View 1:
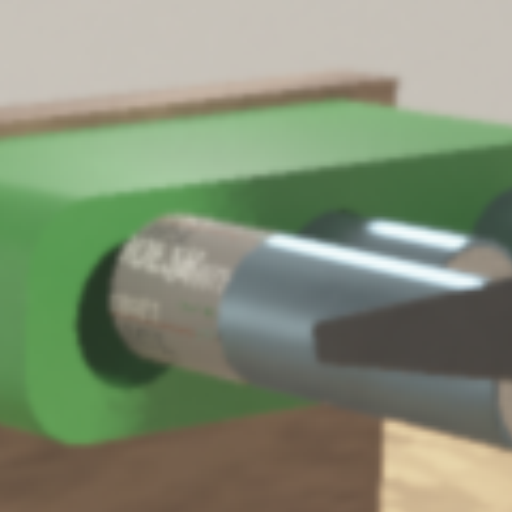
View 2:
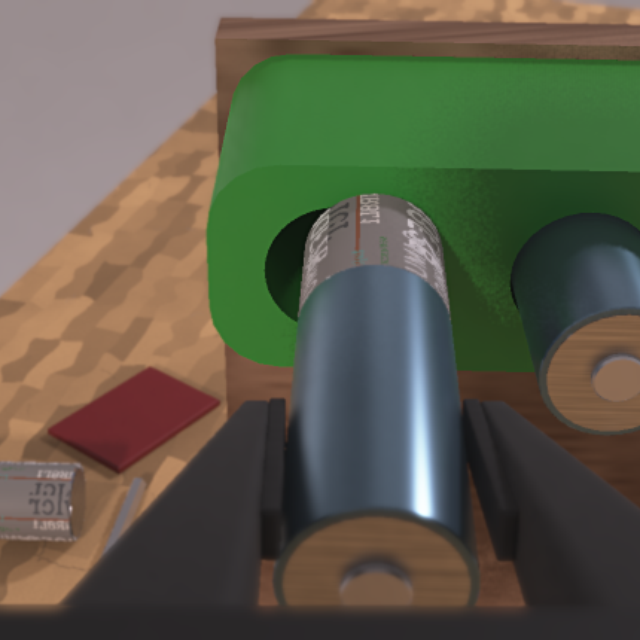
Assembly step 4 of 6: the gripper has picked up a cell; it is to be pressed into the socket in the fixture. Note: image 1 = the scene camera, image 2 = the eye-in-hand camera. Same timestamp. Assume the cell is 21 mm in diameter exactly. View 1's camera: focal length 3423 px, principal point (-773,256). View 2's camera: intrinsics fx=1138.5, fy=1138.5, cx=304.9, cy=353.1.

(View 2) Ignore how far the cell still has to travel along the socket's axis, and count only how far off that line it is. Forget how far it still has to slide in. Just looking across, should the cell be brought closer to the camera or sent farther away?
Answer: farther away
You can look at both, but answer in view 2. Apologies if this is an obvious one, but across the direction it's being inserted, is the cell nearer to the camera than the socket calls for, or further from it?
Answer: nearer
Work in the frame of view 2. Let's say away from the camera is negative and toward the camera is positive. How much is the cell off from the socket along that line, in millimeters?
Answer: +2.9 mm
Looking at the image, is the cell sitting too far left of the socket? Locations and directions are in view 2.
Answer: No
